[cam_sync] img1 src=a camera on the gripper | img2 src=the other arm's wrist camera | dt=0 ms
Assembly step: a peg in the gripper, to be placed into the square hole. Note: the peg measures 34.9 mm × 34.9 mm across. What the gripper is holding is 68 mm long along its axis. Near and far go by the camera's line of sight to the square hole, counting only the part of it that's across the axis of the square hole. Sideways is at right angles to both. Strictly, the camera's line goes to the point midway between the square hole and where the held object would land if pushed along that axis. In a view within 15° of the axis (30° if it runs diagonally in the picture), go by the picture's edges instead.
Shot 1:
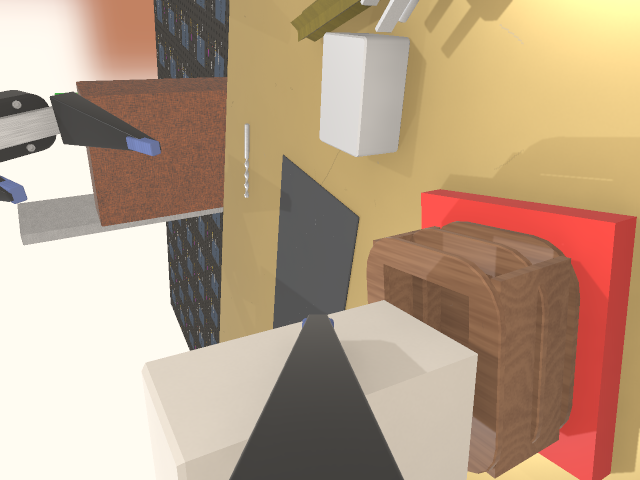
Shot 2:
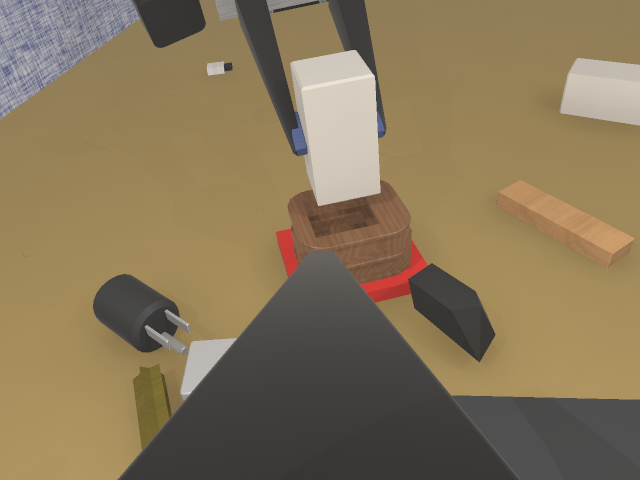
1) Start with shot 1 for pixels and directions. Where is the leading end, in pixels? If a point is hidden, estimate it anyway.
[425, 381]
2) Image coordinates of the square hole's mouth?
[422, 335]
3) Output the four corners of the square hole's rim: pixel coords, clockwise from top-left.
[383, 263], [469, 296], [467, 418], [387, 364]
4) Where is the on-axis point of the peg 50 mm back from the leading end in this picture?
[250, 448]
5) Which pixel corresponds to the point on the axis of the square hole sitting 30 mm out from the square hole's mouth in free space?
[336, 366]
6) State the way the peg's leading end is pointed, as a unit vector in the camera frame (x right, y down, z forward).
[0.87, -0.15, 0.46]
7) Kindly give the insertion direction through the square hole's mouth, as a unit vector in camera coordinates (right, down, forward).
[0.87, -0.19, 0.46]
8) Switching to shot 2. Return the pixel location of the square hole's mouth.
[339, 211]
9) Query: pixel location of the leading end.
[342, 183]
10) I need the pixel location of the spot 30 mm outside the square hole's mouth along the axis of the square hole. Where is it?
[336, 165]
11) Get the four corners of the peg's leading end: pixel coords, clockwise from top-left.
[309, 174], [362, 163], [377, 193], [320, 206]
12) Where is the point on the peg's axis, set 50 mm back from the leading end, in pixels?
[333, 102]
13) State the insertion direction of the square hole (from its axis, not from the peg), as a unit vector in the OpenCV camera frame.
[0.08, 0.77, 0.63]
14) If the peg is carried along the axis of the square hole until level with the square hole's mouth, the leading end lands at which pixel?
[343, 198]
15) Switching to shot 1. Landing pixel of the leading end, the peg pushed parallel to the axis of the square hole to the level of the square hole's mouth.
[452, 370]
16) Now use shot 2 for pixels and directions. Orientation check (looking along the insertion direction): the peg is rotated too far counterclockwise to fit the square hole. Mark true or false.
False
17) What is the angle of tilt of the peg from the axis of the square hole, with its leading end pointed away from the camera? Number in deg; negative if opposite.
+1
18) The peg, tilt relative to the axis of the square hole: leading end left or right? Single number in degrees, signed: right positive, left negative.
+2
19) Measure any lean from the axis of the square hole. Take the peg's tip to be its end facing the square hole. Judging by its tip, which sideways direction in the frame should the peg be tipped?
Left
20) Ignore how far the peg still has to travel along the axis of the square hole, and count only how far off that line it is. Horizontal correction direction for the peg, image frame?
left
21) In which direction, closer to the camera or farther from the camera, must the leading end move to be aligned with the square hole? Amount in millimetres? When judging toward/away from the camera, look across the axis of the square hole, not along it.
closer, 13 mm
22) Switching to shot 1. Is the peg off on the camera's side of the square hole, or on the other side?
the camera's side
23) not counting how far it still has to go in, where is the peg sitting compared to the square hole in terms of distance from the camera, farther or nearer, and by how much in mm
nearer, 6 mm
